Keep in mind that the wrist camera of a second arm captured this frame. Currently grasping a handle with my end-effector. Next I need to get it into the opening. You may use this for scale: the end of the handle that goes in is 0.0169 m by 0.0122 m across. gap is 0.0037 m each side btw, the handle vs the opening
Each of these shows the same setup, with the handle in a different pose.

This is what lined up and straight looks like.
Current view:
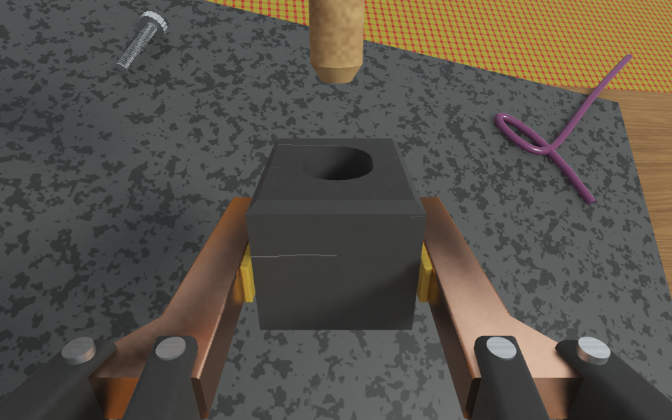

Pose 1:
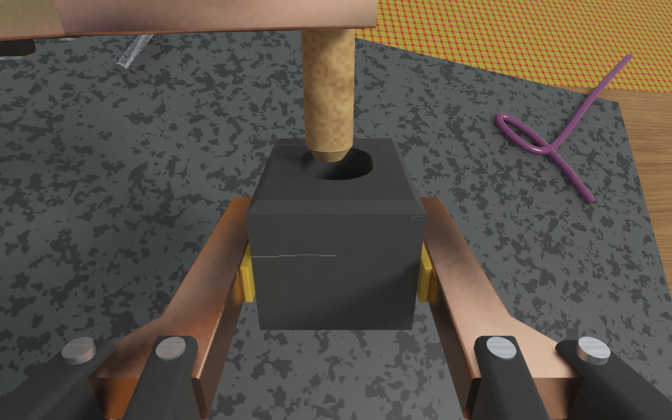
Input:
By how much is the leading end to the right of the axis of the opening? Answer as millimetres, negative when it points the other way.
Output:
-1.9

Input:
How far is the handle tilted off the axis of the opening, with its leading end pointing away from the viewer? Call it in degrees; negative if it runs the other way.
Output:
0

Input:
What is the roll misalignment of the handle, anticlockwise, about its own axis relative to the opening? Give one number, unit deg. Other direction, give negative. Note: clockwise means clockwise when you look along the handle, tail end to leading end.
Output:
0
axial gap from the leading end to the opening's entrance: 1.8 mm

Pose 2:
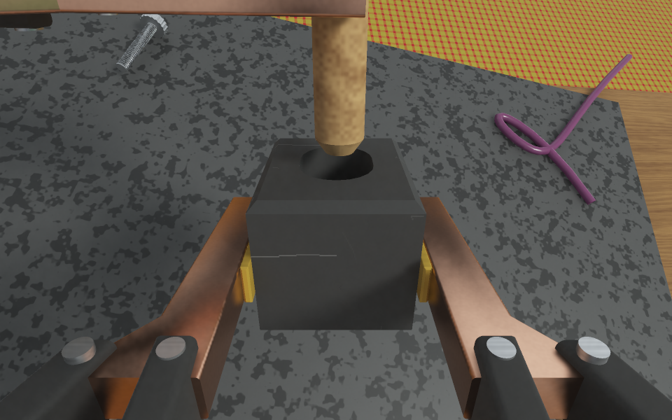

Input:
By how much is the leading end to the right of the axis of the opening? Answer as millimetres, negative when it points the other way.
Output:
0.8

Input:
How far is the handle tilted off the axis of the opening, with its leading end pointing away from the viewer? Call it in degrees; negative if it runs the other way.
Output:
0

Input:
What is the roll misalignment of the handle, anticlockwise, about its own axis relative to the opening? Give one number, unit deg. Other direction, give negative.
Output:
0
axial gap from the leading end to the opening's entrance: 4.6 mm

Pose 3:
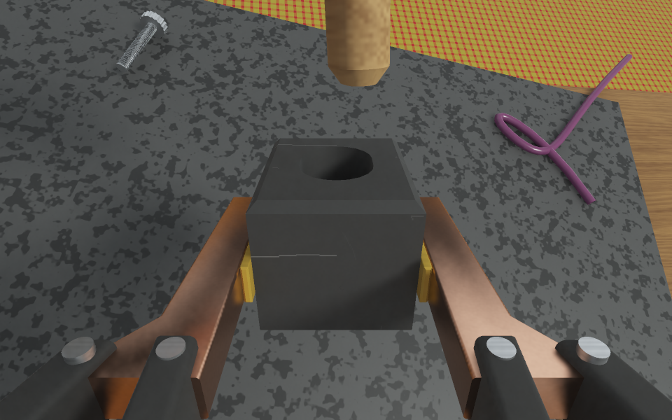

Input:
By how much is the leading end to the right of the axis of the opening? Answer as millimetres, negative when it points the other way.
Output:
5.3

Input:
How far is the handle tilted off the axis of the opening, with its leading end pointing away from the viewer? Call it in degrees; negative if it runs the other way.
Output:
-2

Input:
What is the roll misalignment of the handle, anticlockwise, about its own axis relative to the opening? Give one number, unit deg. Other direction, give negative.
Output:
26
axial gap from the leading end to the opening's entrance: 21.0 mm
